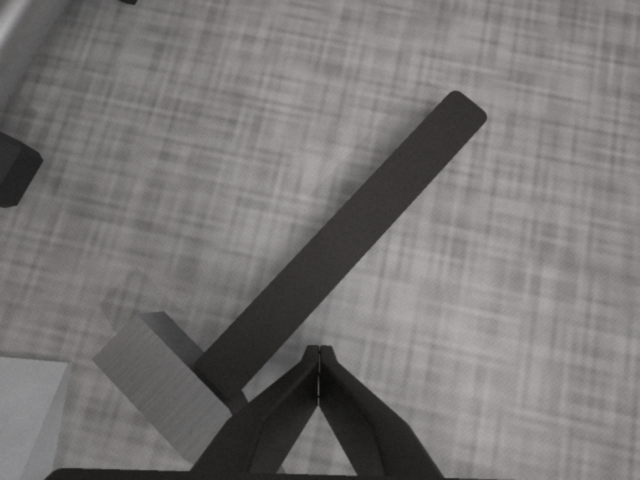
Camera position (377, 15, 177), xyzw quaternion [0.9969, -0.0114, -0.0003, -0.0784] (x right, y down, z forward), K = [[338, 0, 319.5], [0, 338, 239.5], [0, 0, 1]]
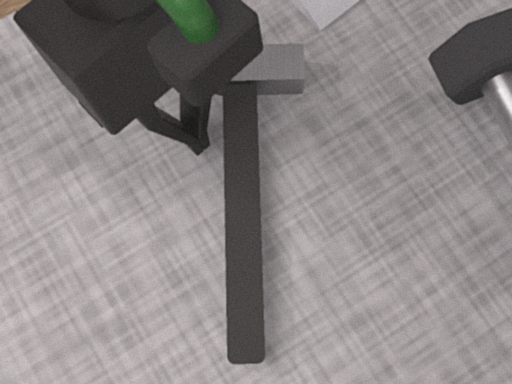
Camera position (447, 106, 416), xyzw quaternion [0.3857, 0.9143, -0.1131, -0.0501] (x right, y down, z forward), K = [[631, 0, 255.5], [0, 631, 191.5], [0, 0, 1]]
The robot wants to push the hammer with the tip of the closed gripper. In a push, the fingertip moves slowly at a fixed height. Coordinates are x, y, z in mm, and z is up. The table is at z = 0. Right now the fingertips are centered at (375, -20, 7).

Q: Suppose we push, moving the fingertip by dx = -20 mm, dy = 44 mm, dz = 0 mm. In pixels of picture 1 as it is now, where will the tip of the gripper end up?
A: (276, 275)

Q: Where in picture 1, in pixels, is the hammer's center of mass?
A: (209, 377)

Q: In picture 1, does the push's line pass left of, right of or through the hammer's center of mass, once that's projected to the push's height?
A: Right of it

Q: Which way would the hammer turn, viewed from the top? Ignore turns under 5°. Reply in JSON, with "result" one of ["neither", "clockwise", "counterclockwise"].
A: {"result": "counterclockwise"}

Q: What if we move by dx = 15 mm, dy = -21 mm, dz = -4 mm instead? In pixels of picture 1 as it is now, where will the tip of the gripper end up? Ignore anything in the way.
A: (351, 410)

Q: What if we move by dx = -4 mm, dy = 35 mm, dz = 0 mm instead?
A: (310, 293)

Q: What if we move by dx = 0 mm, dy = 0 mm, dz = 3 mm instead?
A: (319, 368)
